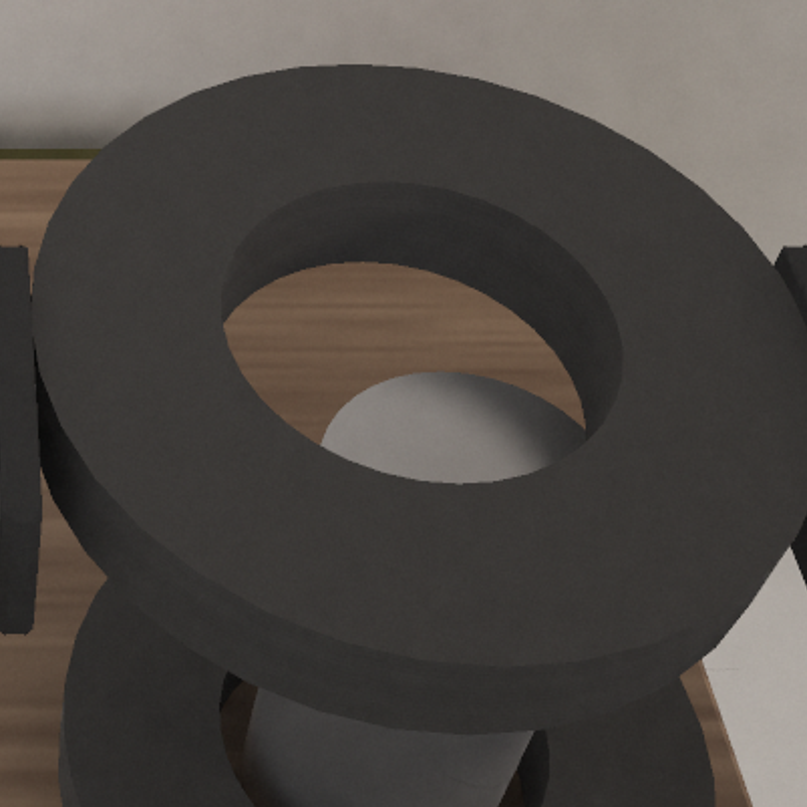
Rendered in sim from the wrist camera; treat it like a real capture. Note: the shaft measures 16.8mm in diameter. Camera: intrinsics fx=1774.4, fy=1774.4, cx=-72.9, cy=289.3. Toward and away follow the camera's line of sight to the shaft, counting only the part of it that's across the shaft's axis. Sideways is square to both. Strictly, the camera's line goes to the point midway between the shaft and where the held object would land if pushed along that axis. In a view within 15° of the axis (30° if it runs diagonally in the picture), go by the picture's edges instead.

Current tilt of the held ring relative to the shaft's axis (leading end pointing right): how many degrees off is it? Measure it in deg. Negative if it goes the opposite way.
-1
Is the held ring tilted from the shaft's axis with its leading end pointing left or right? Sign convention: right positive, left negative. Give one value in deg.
-1
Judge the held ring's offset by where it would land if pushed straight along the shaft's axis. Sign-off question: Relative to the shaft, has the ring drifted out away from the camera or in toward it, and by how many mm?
Out away from the camera, 4 mm
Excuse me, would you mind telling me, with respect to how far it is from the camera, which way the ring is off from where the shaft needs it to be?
Too far from the camera
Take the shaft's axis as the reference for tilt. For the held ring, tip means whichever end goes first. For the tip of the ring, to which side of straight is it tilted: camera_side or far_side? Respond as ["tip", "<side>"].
["tip", "far_side"]
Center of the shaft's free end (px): (470, 486)
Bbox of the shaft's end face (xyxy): [317, 372, 626, 613]
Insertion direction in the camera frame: [0.00, 0.69, 0.72]
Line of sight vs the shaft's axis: 40°
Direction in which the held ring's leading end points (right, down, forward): [-0.01, 0.67, 0.75]
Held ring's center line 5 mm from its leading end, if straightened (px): (410, 341)
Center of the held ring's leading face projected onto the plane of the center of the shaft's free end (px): (390, 410)
